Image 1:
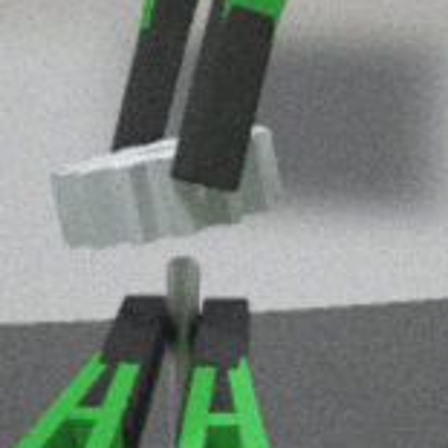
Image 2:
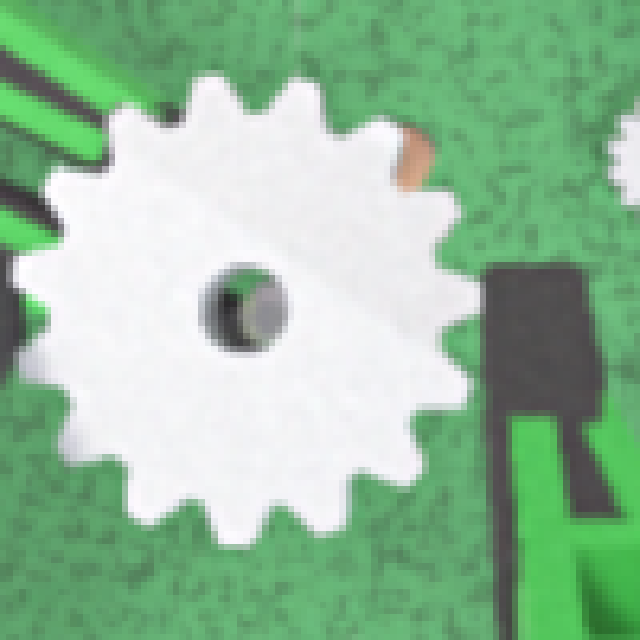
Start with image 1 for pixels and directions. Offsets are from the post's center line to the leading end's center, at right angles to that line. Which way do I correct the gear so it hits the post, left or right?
right
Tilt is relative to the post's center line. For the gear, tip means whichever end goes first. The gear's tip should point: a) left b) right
a
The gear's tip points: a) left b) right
b
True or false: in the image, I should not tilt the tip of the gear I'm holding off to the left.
False
